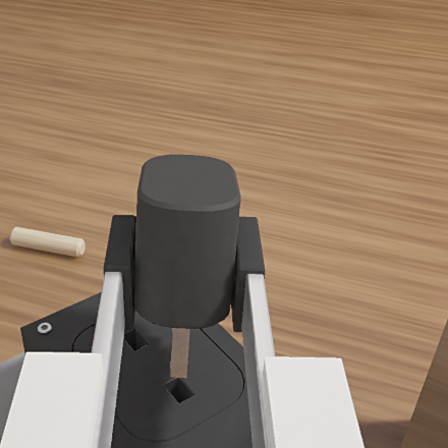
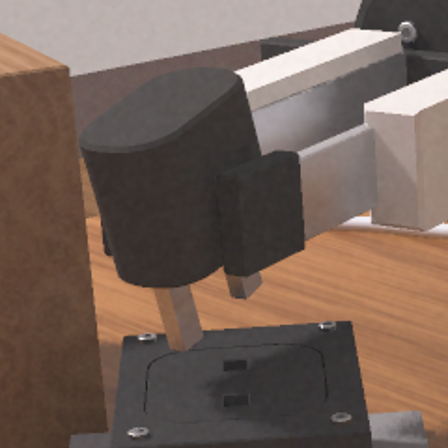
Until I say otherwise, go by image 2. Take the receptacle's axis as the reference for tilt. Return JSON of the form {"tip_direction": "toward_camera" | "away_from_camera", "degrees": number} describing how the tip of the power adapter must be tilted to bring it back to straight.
{"tip_direction": "toward_camera", "degrees": 9}
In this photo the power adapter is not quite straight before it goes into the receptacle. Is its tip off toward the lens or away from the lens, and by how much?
Away from the lens, 9°
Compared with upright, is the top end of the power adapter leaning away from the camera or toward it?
toward
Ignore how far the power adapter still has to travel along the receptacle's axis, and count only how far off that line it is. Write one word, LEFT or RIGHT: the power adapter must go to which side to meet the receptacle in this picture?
RIGHT
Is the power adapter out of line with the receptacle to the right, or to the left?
left
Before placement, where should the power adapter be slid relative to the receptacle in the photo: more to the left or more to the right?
It should be slid more to the right.
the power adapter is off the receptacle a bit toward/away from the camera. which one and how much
away, 7 mm
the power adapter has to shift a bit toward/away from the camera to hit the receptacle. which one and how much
toward, 7 mm
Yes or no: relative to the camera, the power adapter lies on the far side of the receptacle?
Yes
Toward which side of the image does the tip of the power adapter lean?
Right
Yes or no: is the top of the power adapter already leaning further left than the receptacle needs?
yes
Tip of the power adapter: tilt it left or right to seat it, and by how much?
Left by 9°
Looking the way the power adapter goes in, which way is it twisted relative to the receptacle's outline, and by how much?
Clockwise, 36°
